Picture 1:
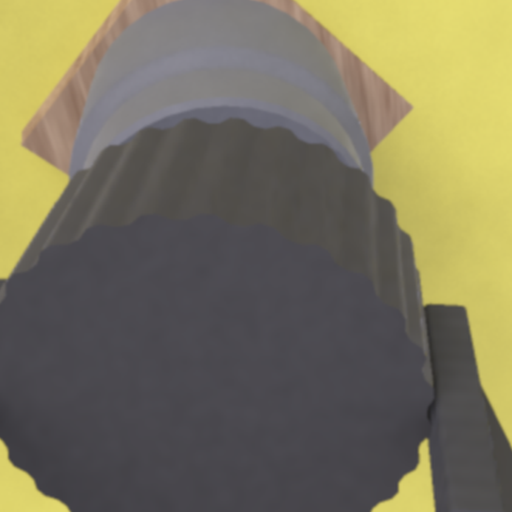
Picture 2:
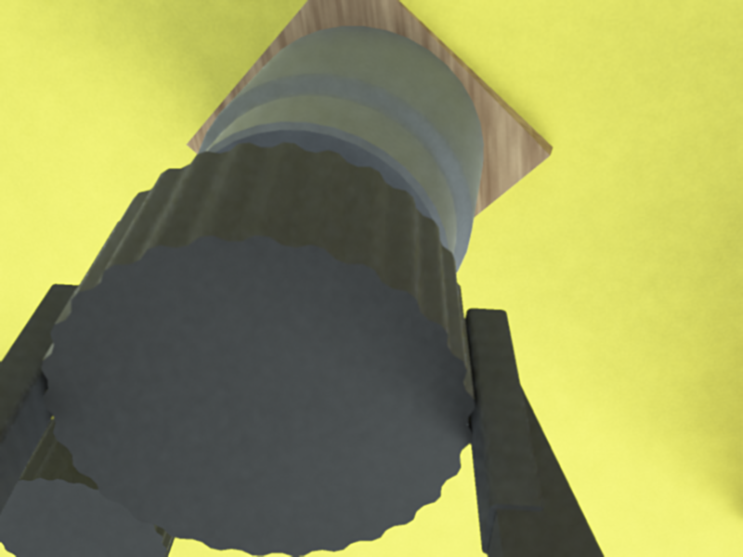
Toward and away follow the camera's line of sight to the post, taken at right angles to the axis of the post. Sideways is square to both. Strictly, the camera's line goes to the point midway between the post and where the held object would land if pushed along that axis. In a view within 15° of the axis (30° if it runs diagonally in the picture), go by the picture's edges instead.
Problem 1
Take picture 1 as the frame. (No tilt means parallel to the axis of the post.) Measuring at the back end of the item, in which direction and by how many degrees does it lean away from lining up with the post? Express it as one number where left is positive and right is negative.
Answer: +9°
